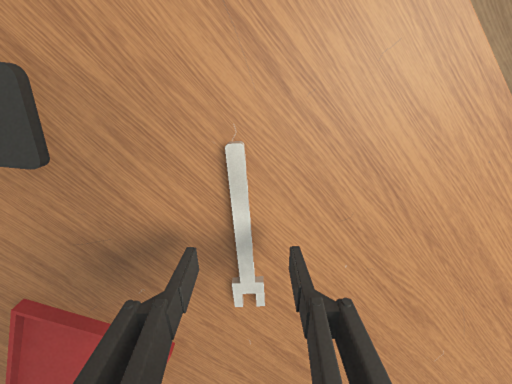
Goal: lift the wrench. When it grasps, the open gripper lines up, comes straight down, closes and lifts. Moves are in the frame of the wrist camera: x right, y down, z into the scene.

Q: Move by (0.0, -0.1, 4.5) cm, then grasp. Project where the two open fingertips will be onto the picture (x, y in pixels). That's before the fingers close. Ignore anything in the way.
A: (210, 243) and (282, 242)

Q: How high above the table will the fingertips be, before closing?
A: 0.5 cm

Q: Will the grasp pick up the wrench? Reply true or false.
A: true
